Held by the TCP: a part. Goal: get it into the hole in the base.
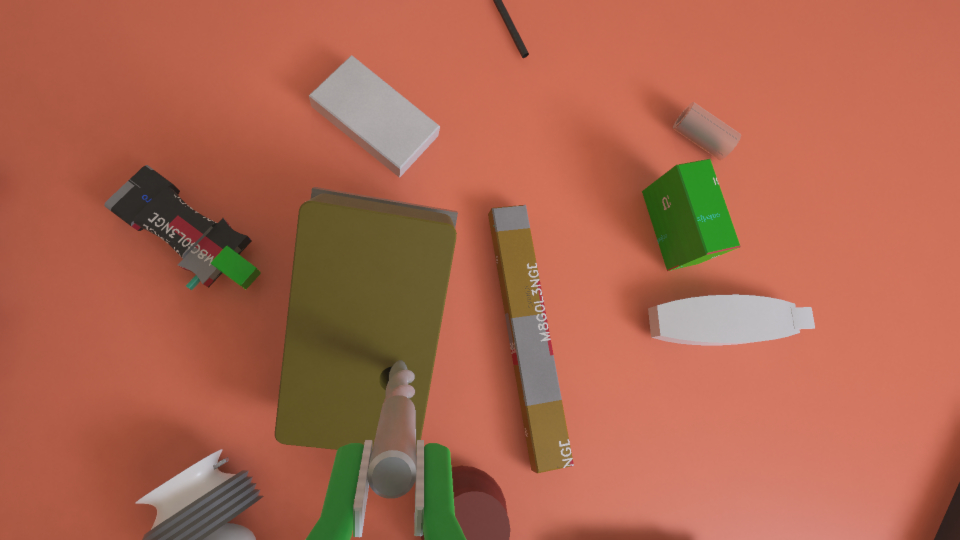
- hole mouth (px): [393, 379]
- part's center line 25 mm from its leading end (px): [400, 388]
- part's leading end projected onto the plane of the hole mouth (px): [402, 370]
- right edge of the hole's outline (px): [407, 380]
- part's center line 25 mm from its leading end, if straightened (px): [399, 408]
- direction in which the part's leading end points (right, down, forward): [-0.13, 0.00, 0.99]
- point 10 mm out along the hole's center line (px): [392, 393]
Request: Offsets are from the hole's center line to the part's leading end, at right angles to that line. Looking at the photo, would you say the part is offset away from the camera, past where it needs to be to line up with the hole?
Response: No
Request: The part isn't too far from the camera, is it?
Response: No, it isn't.
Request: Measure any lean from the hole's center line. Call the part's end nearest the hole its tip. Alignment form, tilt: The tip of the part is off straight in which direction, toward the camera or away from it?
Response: The tip is off straight by 14° away from the camera.
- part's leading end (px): [402, 371]
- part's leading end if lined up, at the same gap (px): [393, 380]
